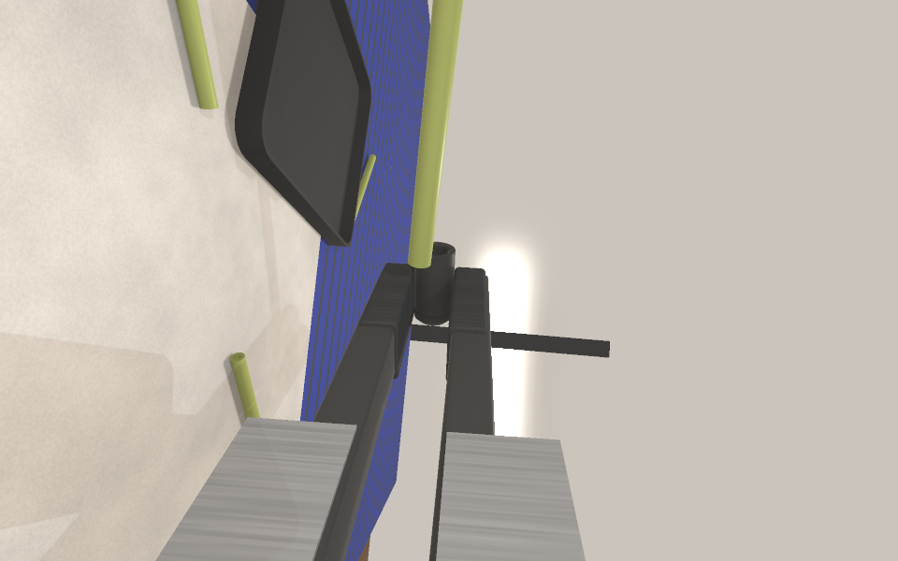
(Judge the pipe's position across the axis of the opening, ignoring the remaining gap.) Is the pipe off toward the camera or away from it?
toward
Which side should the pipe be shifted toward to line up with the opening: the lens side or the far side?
the far side
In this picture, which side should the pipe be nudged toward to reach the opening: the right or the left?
It should be nudged toward the right.
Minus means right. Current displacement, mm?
4.4 mm
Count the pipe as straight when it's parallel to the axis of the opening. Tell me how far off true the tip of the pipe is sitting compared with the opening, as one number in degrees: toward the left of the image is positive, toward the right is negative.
5°
